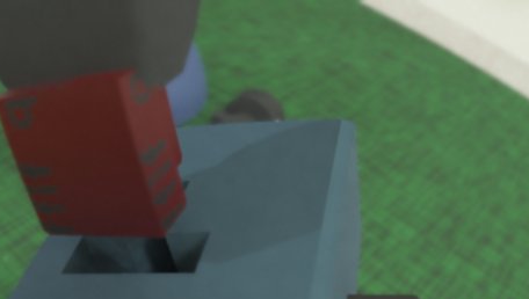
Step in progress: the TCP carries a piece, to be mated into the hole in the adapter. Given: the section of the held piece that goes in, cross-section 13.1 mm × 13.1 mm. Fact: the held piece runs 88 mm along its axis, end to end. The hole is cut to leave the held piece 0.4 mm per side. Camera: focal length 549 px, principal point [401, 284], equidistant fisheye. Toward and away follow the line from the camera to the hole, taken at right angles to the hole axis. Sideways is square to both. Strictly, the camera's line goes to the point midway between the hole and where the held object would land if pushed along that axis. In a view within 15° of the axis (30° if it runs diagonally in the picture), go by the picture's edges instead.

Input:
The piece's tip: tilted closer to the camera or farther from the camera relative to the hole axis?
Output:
closer
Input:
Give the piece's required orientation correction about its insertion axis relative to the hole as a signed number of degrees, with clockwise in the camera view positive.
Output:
-7°
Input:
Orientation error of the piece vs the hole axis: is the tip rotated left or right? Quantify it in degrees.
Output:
left, 1°
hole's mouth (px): [148, 223]
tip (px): [136, 196]
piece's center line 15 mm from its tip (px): [92, 41]
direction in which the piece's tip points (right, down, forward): [0.03, 0.76, 0.65]
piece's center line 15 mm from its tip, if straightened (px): [90, 44]
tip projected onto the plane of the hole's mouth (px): [146, 223]
